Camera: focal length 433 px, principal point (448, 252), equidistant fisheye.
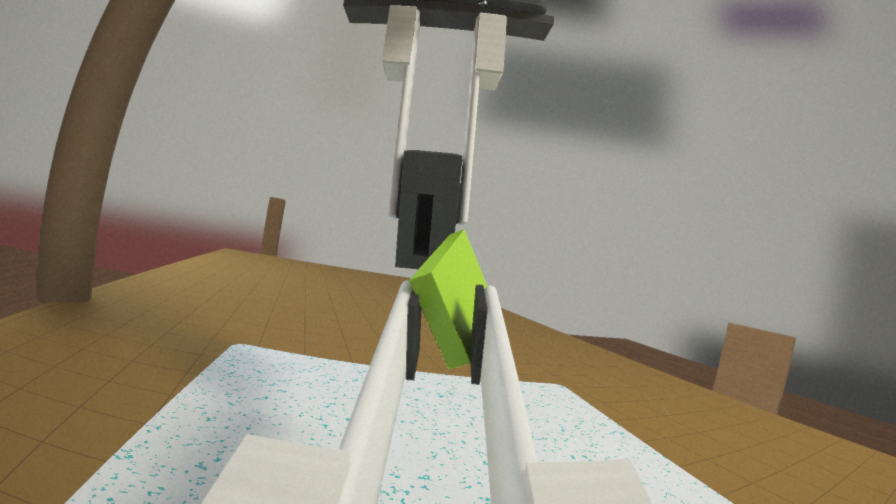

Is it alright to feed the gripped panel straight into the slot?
Not yet. Tilt the gripped panel's back end 10° right and 2° toward the bottom of the picture, pivoting on its tip. Roll it 28° clockwise, as seen from its back end. Move the gripped panel 1.95 cm left and 1.39 cm toward the top of the picture. Then guide it straight in.
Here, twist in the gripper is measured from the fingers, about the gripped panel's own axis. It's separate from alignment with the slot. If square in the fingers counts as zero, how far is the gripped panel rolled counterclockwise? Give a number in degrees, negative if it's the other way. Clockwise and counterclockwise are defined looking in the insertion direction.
+26
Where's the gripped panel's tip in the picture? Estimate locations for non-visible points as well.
(469, 260)
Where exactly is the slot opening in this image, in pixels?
(423, 225)
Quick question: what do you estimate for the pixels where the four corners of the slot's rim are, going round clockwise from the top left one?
(417, 193), (433, 194), (428, 256), (412, 255)
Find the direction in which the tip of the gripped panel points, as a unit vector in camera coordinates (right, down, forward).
[0.15, -0.20, 0.97]
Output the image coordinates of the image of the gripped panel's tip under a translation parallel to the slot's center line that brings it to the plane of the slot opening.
(468, 256)
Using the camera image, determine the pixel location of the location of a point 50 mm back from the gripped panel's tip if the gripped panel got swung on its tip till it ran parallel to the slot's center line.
(479, 302)
